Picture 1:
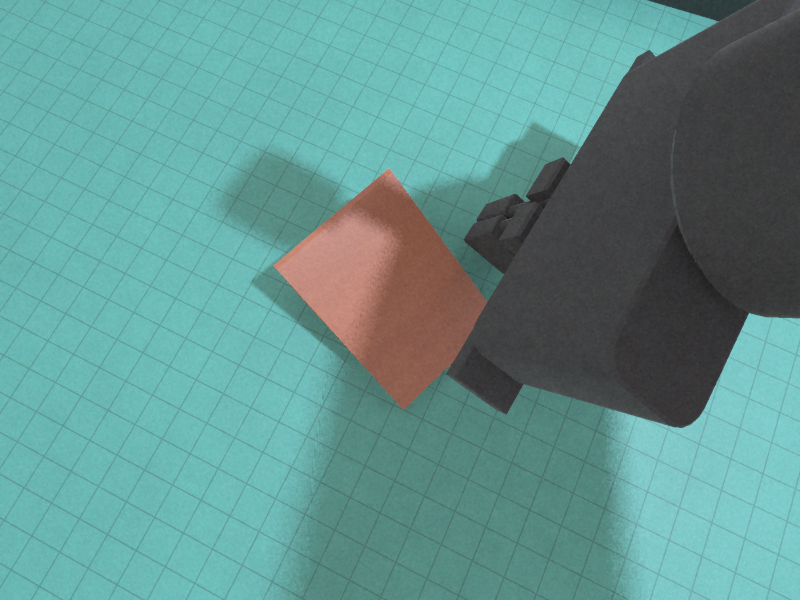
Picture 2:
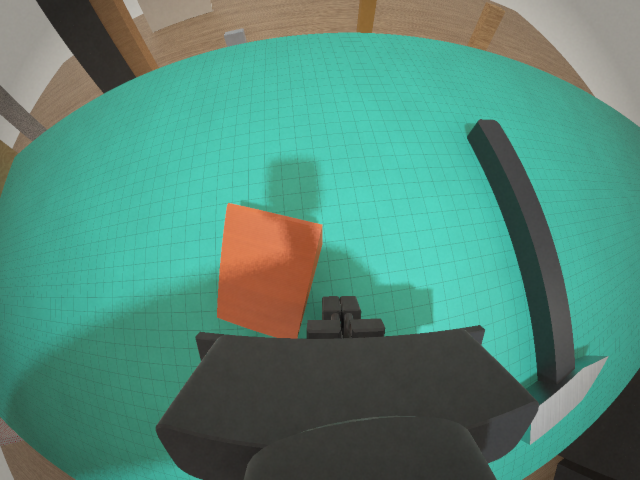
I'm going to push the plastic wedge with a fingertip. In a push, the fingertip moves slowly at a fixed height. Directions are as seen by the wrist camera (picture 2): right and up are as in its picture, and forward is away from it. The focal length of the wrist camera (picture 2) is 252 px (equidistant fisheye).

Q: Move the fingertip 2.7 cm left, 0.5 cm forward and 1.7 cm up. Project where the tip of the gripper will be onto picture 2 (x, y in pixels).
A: [292, 284]

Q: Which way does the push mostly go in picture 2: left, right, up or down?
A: left

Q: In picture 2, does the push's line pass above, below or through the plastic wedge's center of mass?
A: Through it

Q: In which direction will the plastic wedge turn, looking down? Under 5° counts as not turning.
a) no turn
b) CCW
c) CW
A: a

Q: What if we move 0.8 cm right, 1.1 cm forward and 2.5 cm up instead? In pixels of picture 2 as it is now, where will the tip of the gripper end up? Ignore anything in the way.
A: [351, 270]

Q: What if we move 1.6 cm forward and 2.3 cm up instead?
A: [337, 272]
